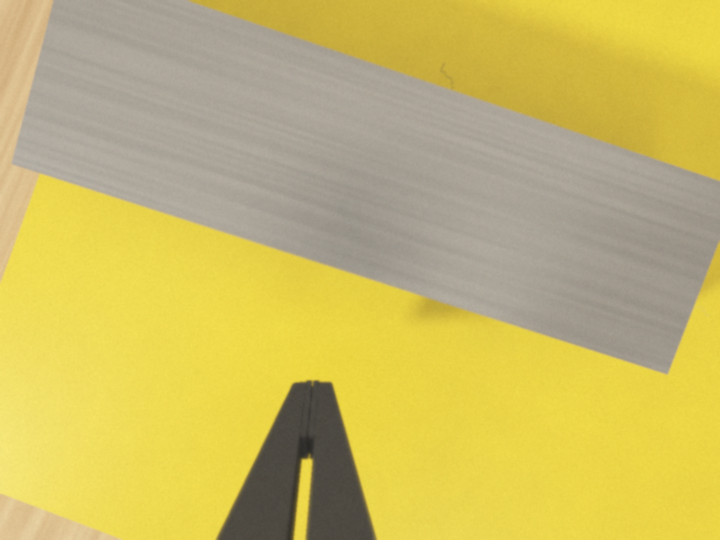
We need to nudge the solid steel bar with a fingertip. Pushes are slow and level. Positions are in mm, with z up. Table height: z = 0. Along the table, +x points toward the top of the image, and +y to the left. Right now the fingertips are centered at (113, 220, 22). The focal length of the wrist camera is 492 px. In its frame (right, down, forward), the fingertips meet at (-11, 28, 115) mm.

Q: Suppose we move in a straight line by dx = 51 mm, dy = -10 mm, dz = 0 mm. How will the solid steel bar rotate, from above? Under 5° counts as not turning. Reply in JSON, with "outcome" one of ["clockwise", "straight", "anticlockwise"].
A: {"outcome": "clockwise"}

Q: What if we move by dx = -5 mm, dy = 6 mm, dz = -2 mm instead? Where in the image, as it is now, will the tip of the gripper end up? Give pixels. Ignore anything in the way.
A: (287, 407)

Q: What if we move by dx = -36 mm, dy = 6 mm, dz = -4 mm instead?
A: (293, 526)

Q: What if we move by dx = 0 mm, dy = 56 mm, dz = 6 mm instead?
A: (57, 400)
